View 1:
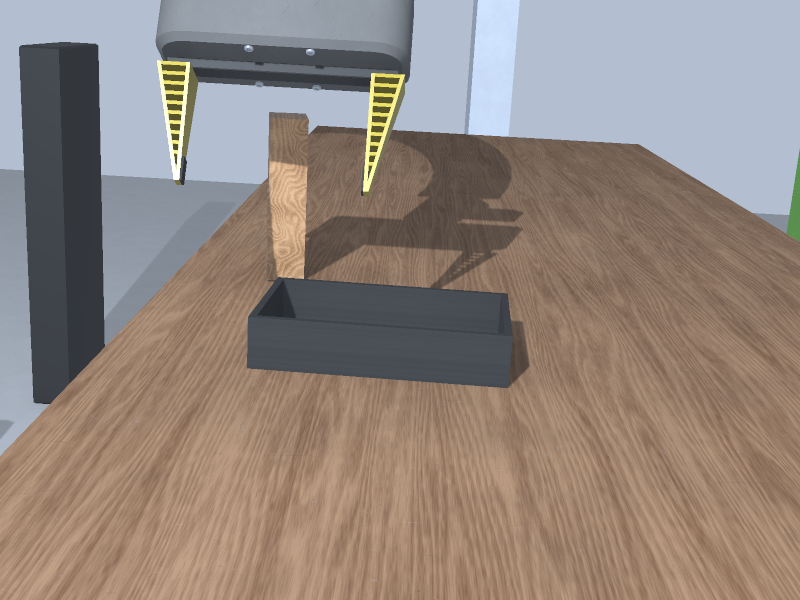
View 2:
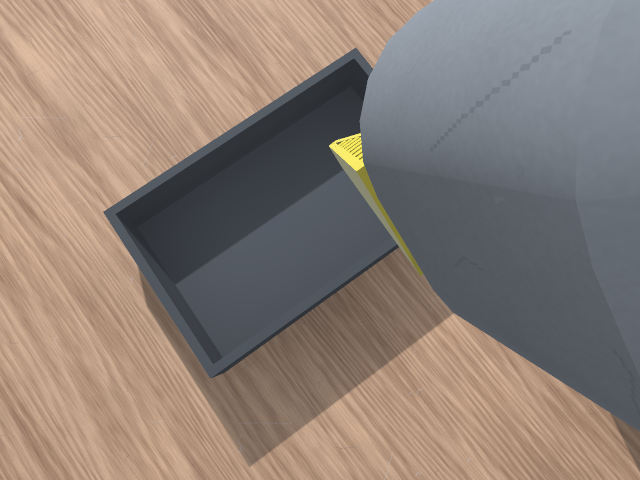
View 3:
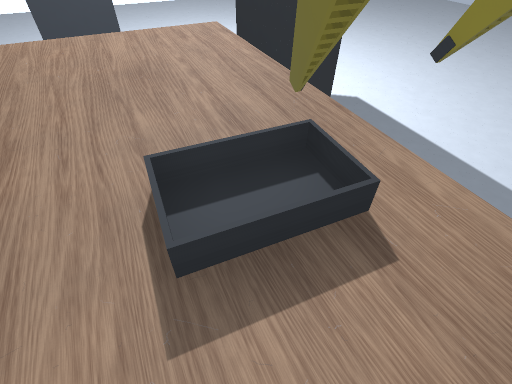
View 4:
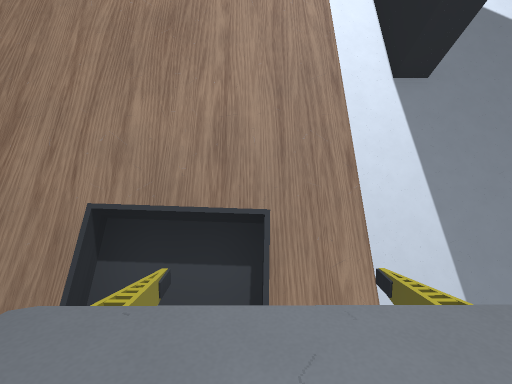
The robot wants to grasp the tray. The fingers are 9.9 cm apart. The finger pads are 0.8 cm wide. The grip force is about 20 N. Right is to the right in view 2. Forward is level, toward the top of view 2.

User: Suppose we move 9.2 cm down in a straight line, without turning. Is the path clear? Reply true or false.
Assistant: false
